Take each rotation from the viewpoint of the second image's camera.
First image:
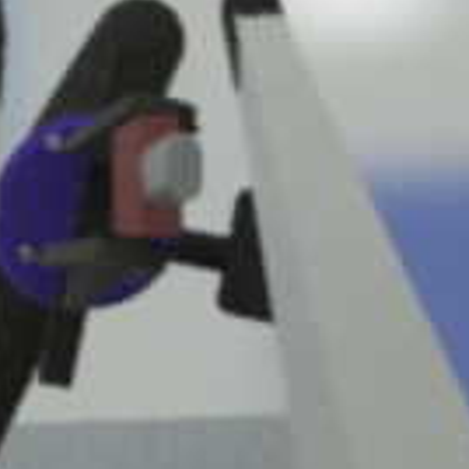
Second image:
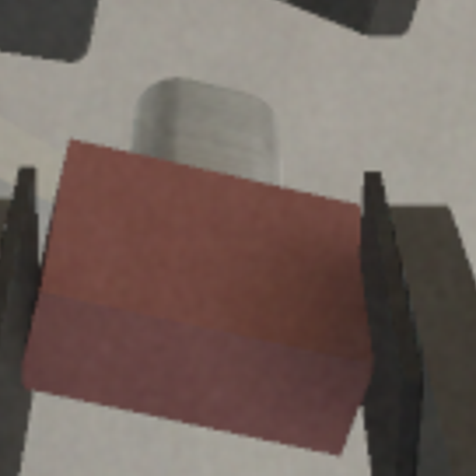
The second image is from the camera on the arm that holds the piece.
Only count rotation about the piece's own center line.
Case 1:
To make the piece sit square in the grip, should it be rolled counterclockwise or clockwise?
Counterclockwise
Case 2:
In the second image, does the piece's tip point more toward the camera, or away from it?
Away
